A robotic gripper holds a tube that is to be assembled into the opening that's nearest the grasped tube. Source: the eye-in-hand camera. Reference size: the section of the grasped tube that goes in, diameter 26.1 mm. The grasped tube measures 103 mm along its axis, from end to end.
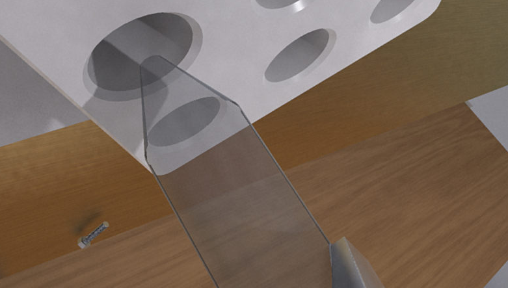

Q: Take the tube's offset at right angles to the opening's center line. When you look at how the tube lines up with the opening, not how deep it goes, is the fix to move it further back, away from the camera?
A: No
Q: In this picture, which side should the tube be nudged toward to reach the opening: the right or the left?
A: It should be nudged toward the left.
